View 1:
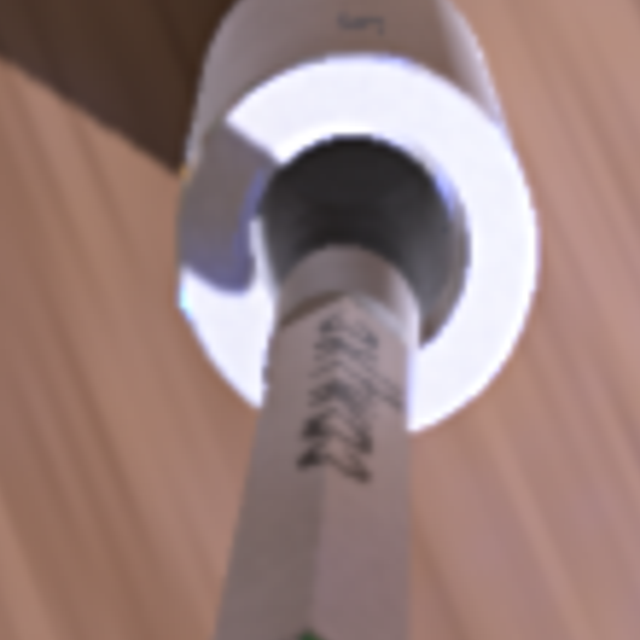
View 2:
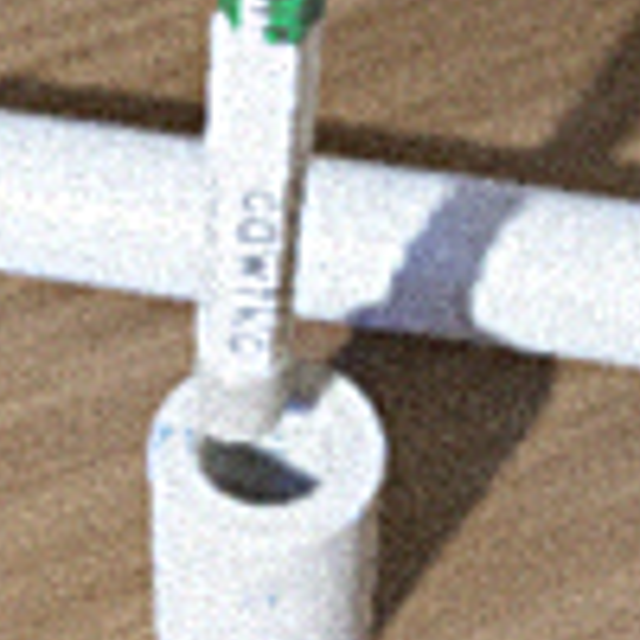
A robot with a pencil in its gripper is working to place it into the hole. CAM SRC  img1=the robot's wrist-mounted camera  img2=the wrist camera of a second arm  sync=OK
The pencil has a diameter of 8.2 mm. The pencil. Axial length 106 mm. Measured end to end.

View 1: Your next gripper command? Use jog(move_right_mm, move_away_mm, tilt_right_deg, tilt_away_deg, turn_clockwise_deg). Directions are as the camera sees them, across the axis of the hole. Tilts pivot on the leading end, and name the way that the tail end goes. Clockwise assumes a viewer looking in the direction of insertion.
jog(0.6, -2.6, 3, 3, 0)
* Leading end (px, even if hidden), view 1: (346, 320)
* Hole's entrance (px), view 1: (353, 245)
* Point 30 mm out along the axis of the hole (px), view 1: (365, 454)
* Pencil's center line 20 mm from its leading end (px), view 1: (333, 447)
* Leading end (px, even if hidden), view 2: (239, 413)
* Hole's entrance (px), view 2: (267, 446)
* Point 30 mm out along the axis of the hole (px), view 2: (272, 243)
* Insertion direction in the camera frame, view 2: [0.01, 0.54, 0.84]
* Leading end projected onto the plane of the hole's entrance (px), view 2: (239, 441)
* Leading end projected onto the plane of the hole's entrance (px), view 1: (345, 292)
